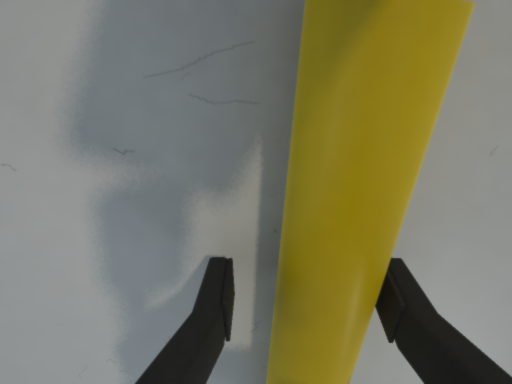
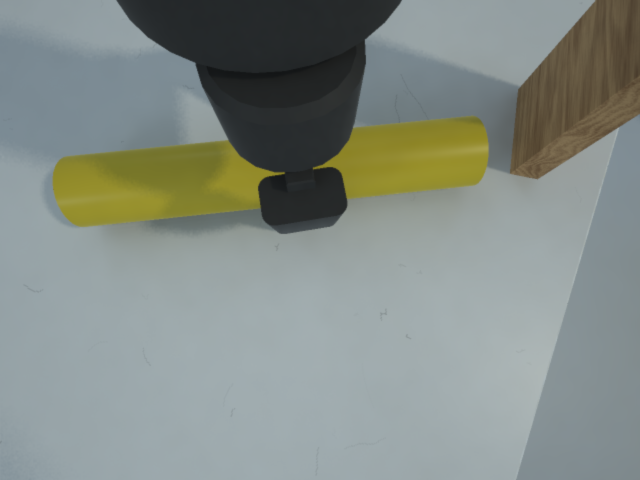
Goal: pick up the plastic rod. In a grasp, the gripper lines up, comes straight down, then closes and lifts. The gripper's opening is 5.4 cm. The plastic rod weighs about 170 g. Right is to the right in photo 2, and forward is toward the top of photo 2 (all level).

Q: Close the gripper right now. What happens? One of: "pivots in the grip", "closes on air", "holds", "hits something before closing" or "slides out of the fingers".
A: holds
